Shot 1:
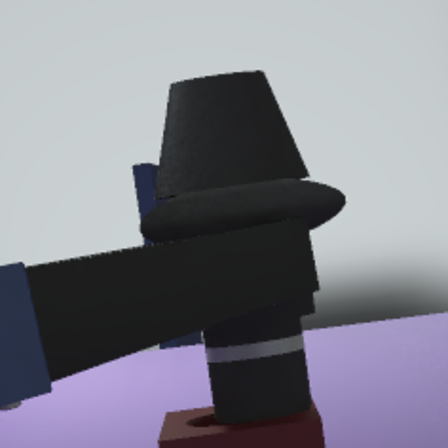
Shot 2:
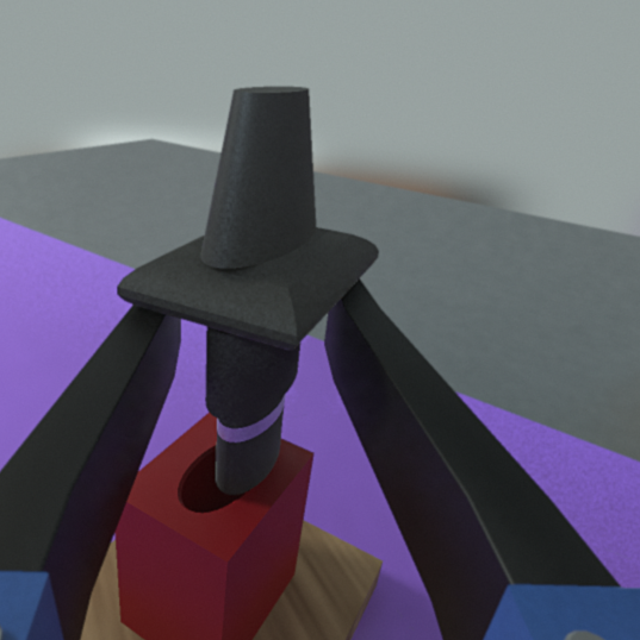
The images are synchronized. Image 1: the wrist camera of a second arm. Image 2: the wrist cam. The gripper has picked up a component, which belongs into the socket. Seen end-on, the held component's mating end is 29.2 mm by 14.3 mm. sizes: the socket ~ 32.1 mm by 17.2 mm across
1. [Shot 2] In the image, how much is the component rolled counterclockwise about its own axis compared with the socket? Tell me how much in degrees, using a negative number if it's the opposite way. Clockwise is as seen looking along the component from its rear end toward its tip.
+4
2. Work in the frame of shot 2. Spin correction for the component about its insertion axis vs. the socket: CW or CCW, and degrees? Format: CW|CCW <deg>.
CW 4
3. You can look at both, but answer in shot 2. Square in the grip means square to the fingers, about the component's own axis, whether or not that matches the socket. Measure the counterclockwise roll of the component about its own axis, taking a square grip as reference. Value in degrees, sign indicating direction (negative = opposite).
-28
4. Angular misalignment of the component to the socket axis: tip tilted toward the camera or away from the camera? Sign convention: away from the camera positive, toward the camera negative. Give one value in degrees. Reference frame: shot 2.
-1
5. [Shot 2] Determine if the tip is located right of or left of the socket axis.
right
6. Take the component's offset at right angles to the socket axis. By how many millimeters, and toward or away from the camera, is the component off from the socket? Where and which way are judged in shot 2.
4.2 mm away from the camera.
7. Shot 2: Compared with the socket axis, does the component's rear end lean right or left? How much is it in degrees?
1° left
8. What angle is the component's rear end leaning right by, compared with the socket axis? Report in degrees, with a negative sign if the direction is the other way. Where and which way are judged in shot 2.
-1
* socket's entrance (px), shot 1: (240, 416)
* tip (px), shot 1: (264, 414)
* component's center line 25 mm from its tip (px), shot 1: (252, 332)
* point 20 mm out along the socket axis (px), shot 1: (231, 351)
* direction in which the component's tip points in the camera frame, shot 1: [0.14, 0.99, 0.09]
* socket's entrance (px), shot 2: (224, 472)
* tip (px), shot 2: (248, 462)
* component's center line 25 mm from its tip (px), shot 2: (253, 390)
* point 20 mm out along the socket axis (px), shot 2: (227, 414)
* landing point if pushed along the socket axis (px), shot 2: (248, 463)
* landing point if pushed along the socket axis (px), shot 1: (264, 415)
